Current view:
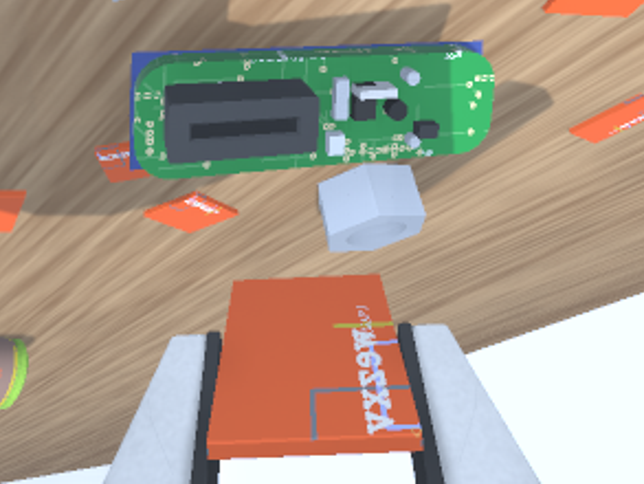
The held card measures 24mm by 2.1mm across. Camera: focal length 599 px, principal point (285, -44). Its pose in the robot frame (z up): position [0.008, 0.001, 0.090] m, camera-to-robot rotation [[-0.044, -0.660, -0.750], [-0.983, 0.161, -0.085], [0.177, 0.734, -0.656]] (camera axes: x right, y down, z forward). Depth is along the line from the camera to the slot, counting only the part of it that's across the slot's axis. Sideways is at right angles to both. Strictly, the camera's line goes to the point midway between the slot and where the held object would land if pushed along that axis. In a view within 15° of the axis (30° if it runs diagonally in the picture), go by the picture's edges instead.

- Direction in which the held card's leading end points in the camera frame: [0.01, -0.03, 1.00]
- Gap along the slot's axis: 45.8 mm
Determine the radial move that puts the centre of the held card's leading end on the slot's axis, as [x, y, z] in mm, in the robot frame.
[5.5, -0.6, -4.6]
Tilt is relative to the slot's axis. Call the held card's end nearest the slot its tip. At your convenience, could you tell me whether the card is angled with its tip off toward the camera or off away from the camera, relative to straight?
Away
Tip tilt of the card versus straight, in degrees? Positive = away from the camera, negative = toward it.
+12°
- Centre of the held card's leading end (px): (306, 282)
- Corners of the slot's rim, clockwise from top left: (192, 125), (298, 118), (297, 132), (191, 140)
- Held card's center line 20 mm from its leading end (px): (310, 370)
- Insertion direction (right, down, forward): [-0.27, -0.12, 0.96]
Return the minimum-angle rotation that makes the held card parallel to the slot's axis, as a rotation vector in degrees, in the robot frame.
[11, -8, -10]
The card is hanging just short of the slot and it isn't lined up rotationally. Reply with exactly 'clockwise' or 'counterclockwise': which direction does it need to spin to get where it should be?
clockwise
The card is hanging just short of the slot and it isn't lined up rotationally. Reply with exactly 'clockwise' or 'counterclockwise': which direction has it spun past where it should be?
counterclockwise
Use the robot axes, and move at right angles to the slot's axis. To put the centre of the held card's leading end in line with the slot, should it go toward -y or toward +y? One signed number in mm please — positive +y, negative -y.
-0.6
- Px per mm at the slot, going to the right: 4.3
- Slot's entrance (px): (246, 129)
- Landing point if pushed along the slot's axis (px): (248, 158)
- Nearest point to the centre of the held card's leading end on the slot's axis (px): (303, 242)
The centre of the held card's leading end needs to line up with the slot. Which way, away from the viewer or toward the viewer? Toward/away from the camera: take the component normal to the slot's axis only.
Toward
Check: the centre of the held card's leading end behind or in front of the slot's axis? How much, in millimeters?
6.8 mm behind
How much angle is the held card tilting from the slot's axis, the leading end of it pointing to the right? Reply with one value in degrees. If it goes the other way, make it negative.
12
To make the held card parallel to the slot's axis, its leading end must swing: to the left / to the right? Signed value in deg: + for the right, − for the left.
-12
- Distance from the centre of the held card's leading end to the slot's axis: 7.2 mm
